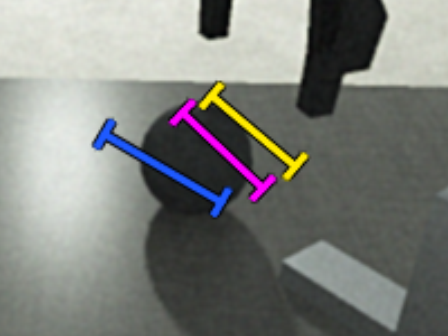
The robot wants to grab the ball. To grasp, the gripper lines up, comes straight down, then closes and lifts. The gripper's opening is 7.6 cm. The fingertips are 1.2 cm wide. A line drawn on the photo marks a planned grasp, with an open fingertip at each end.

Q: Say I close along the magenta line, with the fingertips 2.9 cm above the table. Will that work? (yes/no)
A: yes
